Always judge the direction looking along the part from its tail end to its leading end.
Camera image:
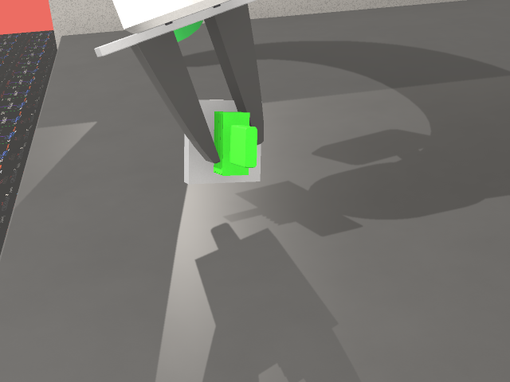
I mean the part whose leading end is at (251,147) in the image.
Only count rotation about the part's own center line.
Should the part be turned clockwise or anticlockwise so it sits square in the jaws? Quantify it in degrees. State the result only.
clockwise, 21.8°
